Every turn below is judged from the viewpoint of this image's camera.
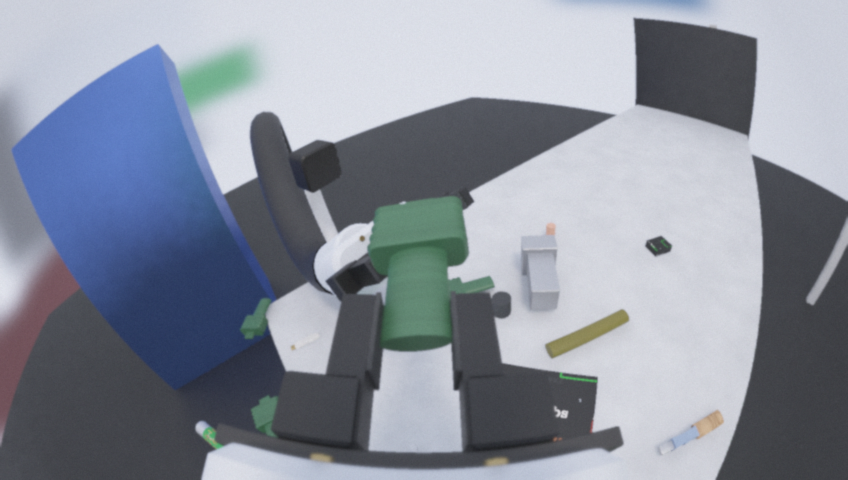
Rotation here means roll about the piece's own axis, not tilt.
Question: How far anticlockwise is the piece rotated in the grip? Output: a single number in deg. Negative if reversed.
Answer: 9
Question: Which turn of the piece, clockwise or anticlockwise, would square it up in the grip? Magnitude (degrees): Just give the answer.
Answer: Clockwise, 9 degrees
